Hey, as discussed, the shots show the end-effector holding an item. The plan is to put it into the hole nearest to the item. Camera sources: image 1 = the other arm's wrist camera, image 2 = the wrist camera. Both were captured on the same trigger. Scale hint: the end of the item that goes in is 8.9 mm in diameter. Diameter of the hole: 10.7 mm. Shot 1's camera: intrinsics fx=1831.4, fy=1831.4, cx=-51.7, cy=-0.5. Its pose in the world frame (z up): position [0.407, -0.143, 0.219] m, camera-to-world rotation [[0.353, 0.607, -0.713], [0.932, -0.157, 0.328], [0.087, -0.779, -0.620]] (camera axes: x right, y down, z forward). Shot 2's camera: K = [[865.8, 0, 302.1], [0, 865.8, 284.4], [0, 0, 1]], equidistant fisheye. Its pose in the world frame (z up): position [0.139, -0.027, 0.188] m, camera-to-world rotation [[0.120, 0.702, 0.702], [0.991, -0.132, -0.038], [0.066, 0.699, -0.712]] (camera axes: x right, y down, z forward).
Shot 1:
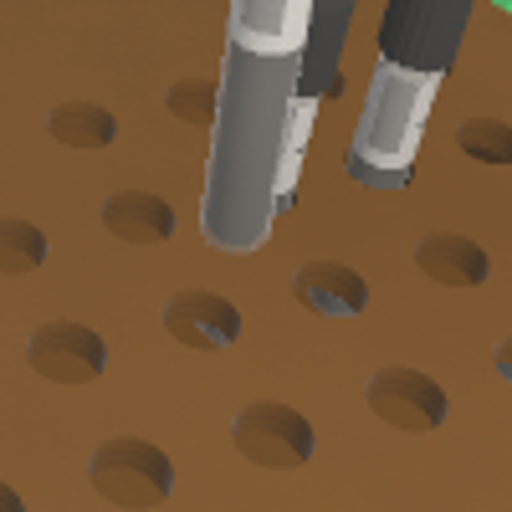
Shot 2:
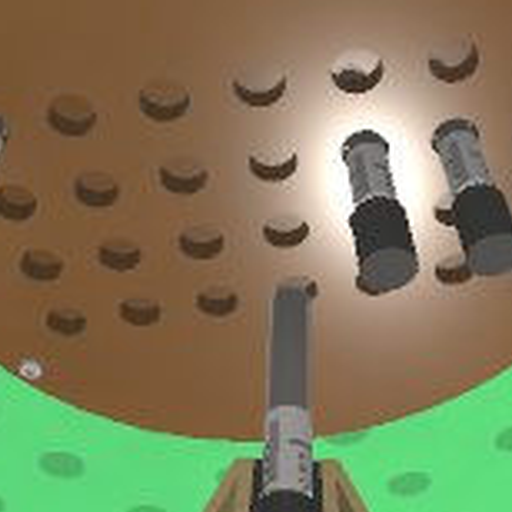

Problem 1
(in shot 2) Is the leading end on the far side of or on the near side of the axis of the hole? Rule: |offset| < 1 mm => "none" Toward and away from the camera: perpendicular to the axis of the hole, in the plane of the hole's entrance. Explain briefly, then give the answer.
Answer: Shot 2: leading end at (290, 296), hole at (285, 230)
Shot 1: leading end at (233, 230), hole at (201, 319)
Let g be the gap along the axis, d the offset away from shot 2's camera, and s the offset to the right in shot 2
s ≈ -0.1 mm
In shot 2 it looks 14.3 mm out along the axis: 0.66 g + 0.75 d = 14.3
In shot 1 it looks 11.9 mm out along the axis: 0.69 g - 0.61 d + 0.4 s = 11.9
Solving: g = 19.2 mm, d = 2.2 mm
So: Far side
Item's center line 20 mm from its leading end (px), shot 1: (253, 114)
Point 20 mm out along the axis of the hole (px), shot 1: (228, 214)
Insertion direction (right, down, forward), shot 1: [-0.09, 0.78, 0.62]
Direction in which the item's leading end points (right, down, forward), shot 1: [-0.02, 0.78, 0.63]
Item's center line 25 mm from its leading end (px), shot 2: (288, 385)
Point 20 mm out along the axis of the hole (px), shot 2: (290, 291)
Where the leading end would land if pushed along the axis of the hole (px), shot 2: (286, 237)
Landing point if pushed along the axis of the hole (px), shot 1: (207, 331)
